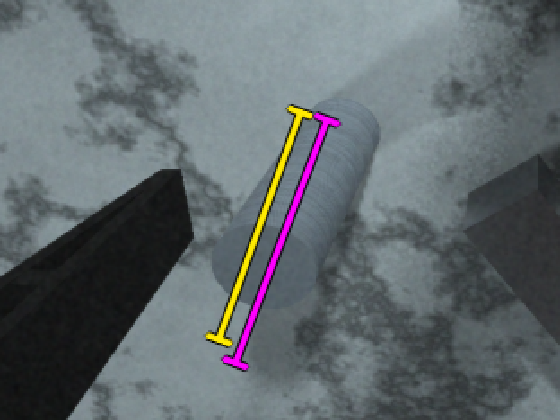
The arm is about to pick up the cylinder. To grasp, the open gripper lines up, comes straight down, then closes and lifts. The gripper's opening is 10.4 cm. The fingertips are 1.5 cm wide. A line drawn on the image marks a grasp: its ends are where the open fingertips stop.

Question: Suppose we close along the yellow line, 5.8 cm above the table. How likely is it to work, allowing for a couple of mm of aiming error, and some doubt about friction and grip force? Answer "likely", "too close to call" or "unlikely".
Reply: likely
